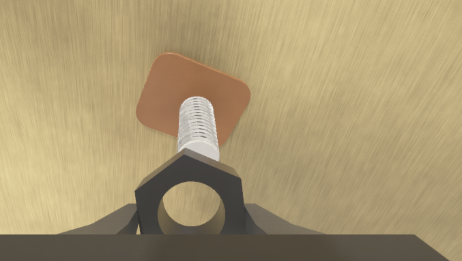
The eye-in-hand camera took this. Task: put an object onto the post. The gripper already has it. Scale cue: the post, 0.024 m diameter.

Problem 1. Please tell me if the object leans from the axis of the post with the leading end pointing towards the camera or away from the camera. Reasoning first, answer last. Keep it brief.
If it were straight, the object would be seen about 45° from end-on
It's seen about 16° from end-on
Its rear end leans 45 - 16 = 29° towards the camera, so its leading end points away from the camera
Answer: away
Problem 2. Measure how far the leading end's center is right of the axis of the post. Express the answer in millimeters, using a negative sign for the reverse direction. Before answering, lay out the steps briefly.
Leading end at (191, 198), post at (198, 158)
Gap along the axis ≈ 35.7 mm
Pushed straight on, it lands at (191, 150)
Its miss has a component of 6.4 px left
Scale that way ≈ 1.87 px/mm
Offset = 6.4 / 1.87 = 3.4 mm
Answer: -3.4
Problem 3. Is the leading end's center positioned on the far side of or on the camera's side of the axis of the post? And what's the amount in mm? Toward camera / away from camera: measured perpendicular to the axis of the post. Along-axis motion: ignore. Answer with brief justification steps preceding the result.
Leading end at (191, 198), post at (198, 158)
Gap along the axis ≈ 35.7 mm
Pushed straight on, it lands at (191, 150)
Its miss has a component of 8.9 px towards the camera
Scale that way ≈ 1.51 px/mm
Offset = 8.9 / 1.51 = 5.9 mm
Answer: camera's side, 5.9 mm
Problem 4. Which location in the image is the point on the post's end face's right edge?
(218, 158)
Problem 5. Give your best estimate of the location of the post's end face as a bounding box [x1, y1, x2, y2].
[178, 142, 218, 174]
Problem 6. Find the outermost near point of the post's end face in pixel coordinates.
(197, 142)
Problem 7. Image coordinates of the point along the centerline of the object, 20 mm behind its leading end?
(191, 214)
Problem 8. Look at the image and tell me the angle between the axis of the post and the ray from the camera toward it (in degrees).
37°
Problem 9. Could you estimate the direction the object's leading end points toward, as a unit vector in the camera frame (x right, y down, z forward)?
[0.00, -0.06, 1.00]
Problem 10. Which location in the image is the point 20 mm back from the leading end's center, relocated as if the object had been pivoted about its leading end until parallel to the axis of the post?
(191, 237)
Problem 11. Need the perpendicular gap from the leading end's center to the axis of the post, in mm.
6.8 mm
